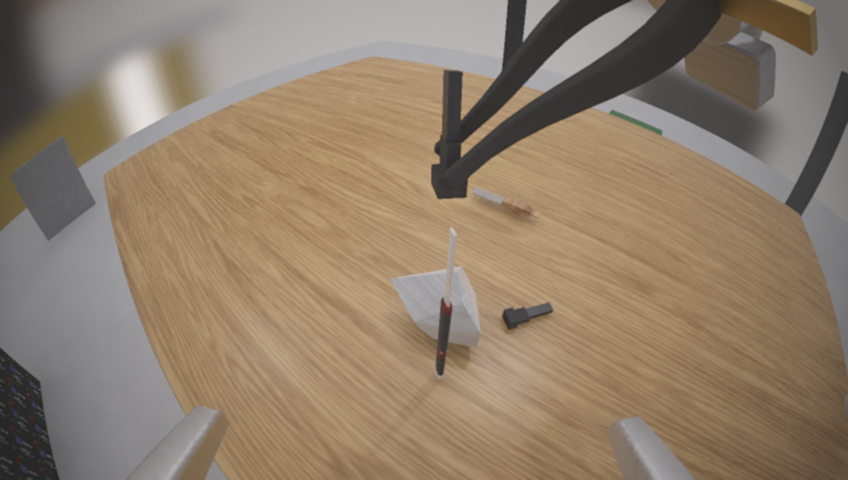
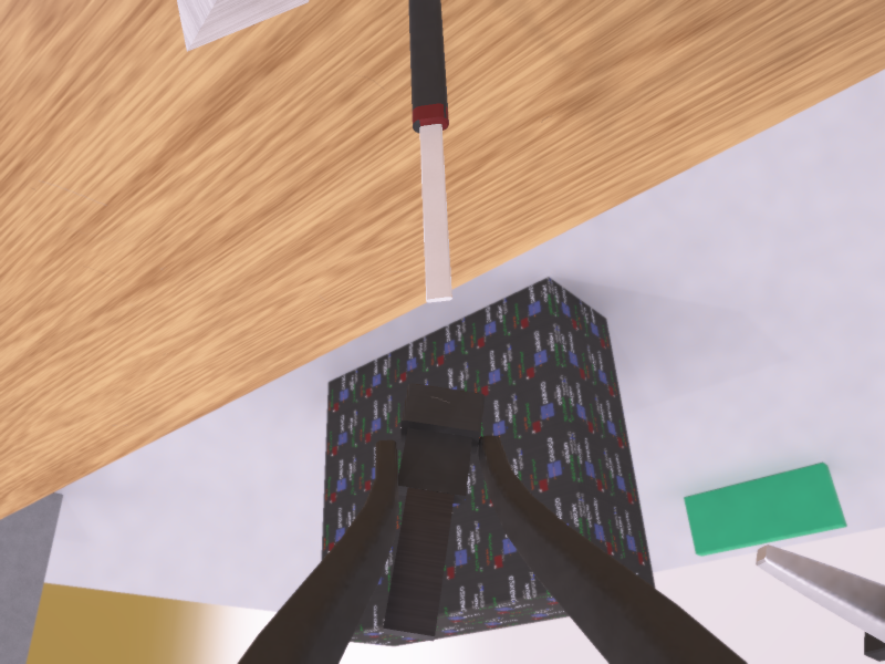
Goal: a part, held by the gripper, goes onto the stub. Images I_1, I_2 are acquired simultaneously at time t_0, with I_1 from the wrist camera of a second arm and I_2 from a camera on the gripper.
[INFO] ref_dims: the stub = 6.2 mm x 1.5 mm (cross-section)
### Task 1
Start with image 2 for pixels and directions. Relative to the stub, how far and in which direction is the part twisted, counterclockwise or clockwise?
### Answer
It's twisted 11° clockwise.
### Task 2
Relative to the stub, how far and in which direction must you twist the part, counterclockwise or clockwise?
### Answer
Twist it 11° counterclockwise.
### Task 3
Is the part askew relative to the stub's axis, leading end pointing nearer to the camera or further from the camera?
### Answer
further
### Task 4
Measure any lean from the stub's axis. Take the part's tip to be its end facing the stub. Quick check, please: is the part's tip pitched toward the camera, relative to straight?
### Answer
No
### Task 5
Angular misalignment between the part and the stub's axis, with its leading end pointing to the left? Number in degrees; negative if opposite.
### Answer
-11
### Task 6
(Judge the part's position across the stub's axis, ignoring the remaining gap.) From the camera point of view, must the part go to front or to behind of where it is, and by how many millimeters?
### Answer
To front, 4.0 mm
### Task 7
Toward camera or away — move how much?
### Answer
4.0 mm toward the camera.
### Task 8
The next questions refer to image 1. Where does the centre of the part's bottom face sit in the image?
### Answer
(448, 190)
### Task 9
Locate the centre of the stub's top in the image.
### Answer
(453, 231)
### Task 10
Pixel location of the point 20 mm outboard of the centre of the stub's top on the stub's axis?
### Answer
(456, 196)
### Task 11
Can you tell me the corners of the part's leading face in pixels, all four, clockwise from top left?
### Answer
(430, 183), (457, 182), (467, 198), (437, 199)
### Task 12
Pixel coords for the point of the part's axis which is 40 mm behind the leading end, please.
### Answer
(452, 94)
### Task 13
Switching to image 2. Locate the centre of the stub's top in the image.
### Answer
(439, 299)
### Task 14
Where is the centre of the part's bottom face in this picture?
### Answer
(445, 400)
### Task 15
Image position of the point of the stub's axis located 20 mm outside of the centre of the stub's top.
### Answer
(442, 376)
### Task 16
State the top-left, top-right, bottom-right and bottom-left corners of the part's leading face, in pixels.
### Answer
(408, 381), (485, 393), (480, 418), (407, 407)
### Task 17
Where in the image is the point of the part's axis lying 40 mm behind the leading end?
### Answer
(416, 584)
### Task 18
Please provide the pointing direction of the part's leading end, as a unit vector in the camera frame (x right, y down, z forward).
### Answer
[0.14, -0.83, 0.54]
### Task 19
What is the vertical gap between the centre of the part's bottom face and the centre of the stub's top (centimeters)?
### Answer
2.40 cm
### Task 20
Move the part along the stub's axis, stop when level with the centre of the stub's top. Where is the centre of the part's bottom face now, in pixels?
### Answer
(440, 308)
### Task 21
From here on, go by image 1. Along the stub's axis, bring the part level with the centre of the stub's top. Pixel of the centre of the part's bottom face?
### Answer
(445, 233)
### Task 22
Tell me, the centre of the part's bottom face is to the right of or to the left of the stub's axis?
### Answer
left
